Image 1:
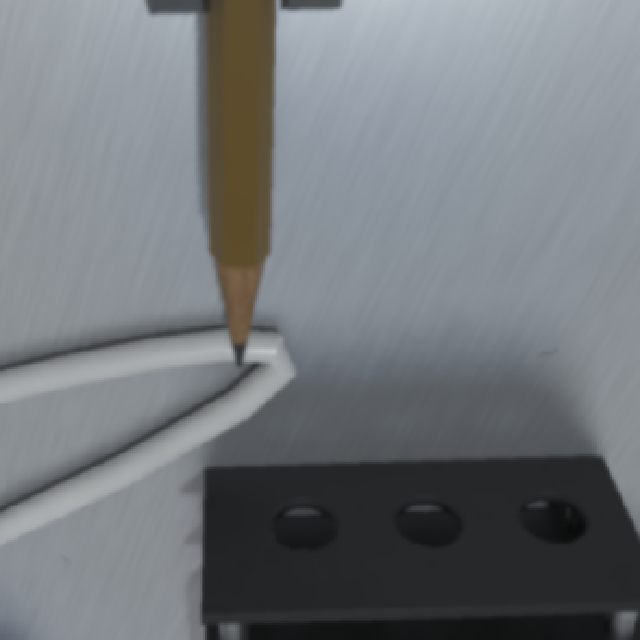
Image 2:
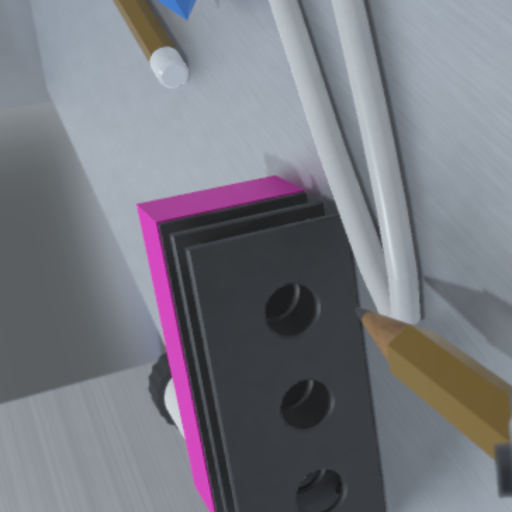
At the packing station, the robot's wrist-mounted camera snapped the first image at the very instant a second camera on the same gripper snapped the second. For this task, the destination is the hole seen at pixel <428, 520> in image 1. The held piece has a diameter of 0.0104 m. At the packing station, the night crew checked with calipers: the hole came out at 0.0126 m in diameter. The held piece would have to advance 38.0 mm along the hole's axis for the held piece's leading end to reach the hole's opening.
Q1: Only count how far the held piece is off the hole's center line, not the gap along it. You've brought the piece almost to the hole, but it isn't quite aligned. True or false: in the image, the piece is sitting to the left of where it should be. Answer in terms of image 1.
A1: True

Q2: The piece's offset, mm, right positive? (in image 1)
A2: -35.9 mm

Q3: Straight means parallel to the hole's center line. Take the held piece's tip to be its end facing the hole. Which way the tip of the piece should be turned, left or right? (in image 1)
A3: It should be turned to the right.

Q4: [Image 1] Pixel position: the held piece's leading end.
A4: (239, 365)

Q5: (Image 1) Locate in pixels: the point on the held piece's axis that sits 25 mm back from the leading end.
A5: (240, 244)

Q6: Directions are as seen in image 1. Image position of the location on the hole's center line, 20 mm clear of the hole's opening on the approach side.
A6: (435, 441)

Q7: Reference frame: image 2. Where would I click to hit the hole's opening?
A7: (307, 405)

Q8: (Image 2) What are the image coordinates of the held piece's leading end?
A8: (357, 309)

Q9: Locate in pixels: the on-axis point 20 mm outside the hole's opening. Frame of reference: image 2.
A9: (339, 439)

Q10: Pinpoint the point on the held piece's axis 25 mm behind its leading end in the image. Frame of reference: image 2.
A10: (416, 354)

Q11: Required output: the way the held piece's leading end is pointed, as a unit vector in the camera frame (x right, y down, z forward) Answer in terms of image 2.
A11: [-0.46, -0.28, 0.84]

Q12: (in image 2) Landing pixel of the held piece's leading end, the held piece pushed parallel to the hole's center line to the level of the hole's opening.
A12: (290, 262)

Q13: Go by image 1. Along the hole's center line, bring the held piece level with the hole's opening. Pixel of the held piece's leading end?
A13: (244, 521)
